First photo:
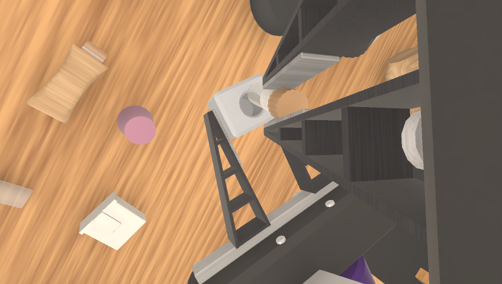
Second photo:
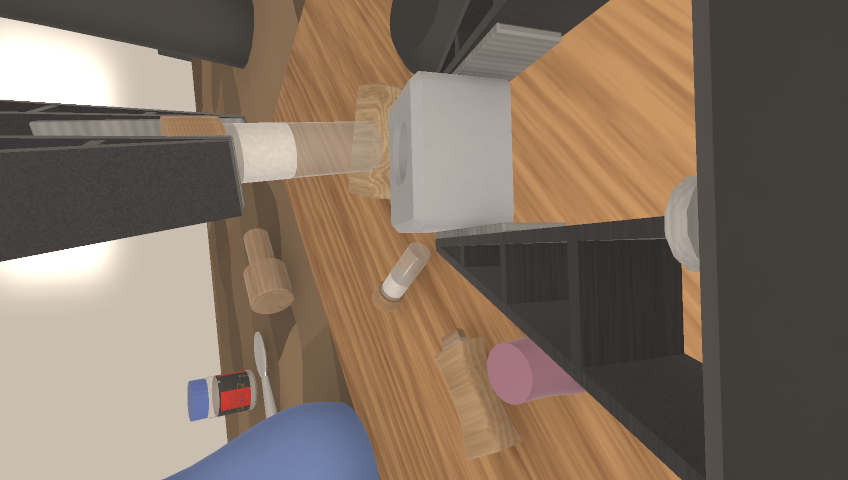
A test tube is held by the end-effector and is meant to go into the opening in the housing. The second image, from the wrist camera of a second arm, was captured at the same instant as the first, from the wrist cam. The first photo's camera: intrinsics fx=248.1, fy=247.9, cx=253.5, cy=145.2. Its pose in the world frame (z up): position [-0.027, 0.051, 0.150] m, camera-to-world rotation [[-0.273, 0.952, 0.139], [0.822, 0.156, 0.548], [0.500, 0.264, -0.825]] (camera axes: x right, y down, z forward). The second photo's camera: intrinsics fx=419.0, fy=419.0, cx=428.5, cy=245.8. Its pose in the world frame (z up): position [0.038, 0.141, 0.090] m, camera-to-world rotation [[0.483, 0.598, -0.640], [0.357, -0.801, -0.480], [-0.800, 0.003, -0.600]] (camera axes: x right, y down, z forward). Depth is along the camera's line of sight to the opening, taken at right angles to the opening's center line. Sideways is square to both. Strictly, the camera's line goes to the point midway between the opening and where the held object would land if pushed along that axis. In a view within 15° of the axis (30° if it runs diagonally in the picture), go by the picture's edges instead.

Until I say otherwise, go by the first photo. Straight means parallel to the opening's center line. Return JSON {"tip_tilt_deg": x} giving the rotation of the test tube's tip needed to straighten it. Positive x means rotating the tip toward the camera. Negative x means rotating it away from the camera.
{"tip_tilt_deg": 11.9}
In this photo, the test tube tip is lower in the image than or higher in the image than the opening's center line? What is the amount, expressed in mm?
Higher, 3.3 mm
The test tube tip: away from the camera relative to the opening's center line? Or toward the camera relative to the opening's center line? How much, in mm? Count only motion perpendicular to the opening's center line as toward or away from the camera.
Away, 2.1 mm
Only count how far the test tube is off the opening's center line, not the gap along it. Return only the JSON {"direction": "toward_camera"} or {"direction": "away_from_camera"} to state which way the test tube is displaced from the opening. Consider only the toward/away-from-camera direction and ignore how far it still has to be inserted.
{"direction": "away_from_camera"}
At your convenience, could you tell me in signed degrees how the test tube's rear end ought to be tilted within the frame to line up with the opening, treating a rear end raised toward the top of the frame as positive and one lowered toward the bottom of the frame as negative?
+17.6°
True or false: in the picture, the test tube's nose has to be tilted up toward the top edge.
False
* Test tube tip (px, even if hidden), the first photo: (256, 93)
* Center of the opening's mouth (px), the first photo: (252, 103)
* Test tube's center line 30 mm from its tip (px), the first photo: (284, 104)
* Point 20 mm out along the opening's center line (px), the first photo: (269, 93)
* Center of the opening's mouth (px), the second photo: (399, 151)
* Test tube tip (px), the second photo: (371, 146)
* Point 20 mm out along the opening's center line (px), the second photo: (295, 147)
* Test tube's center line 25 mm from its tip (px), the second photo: (243, 153)
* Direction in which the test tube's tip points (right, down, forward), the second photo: [0.80, -0.19, 0.57]
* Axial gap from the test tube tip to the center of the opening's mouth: 5.0 mm
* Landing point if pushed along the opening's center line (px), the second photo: (396, 147)
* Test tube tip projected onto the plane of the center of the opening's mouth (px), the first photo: (252, 95)
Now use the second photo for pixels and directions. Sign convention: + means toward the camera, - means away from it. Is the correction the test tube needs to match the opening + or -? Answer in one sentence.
The correction is +.
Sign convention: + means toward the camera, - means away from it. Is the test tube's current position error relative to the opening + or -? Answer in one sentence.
The error is -.
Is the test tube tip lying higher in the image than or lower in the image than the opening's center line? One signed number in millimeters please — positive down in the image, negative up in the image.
-0.9
